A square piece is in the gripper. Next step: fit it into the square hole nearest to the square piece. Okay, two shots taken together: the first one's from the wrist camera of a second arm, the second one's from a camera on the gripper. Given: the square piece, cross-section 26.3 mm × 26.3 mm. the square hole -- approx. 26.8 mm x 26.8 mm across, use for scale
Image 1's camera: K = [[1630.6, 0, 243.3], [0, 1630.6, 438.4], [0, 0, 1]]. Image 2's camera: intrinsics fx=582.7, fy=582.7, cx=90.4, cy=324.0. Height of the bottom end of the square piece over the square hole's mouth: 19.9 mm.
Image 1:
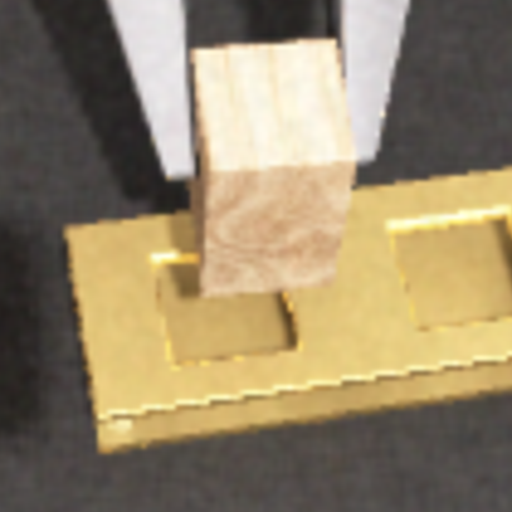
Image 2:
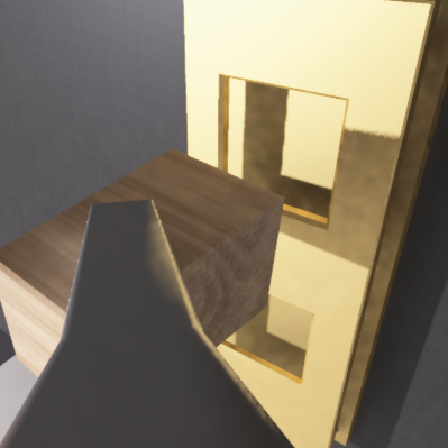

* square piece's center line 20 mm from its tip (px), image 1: (265, 182)
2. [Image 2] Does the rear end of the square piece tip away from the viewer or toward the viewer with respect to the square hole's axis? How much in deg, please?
3 deg away
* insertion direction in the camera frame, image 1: [-0.03, 0.47, 0.88]
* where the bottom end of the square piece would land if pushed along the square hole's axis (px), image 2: (277, 183)
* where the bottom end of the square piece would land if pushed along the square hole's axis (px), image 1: (255, 290)
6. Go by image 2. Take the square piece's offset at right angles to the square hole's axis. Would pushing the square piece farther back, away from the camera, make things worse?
Yes
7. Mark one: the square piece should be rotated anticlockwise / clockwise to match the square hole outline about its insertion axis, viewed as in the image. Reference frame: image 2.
anticlockwise
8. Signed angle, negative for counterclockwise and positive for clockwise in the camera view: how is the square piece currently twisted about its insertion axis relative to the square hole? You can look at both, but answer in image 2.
4°
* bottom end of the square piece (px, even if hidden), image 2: (222, 226)
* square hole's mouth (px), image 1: (225, 301)
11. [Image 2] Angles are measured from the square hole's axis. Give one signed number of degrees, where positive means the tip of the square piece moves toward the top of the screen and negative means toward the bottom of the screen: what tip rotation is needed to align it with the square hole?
3
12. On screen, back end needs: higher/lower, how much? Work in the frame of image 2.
Lower, 3°
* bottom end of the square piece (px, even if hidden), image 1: (259, 236)
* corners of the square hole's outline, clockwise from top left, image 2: (221, 78), (343, 102), (324, 225), (220, 190)
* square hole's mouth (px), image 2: (273, 152)
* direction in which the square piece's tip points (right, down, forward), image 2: [0.75, -0.52, 0.41]
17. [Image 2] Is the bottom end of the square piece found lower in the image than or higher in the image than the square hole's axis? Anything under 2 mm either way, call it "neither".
lower
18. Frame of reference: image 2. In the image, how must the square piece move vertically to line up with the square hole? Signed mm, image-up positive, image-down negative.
+5.7 mm
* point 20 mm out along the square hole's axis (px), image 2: (216, 195)
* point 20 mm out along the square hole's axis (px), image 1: (228, 247)
